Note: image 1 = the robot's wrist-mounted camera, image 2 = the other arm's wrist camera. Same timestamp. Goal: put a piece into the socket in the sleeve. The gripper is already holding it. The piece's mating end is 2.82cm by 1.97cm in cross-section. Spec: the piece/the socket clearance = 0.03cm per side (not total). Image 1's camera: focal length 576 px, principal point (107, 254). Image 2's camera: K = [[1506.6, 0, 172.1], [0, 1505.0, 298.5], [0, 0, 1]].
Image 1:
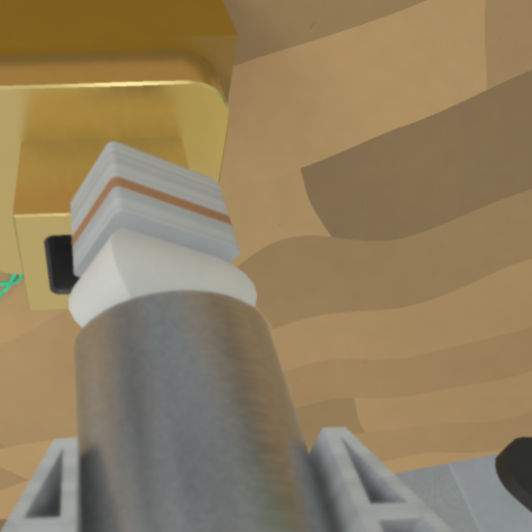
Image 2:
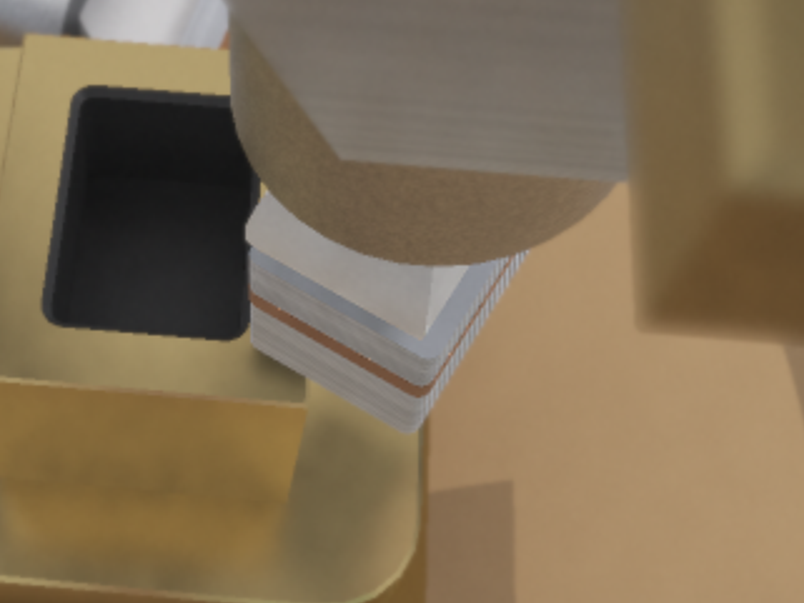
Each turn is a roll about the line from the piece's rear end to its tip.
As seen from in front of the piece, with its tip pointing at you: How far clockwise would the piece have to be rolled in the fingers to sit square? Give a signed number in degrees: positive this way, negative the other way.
28
